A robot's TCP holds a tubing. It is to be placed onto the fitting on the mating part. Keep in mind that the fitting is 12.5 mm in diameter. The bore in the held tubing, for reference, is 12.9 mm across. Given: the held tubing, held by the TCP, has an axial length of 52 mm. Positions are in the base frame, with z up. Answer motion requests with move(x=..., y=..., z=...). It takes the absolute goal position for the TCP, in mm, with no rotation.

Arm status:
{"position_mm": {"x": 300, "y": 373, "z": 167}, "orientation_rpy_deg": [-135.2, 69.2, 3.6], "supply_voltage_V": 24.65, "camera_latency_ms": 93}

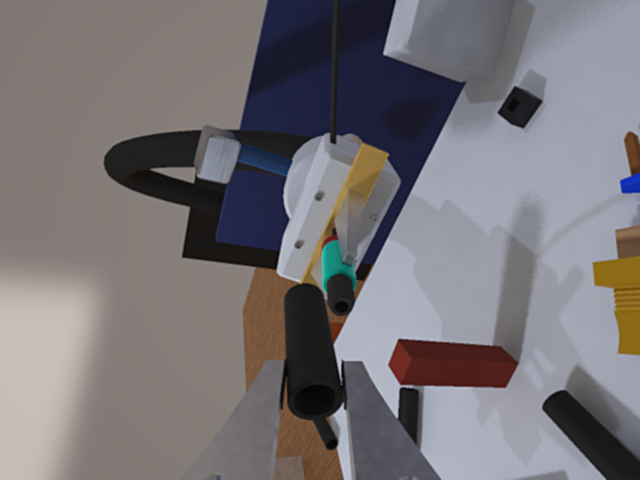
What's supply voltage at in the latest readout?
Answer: 24.65 V

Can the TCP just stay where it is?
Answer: move(x=300, y=373, z=167)
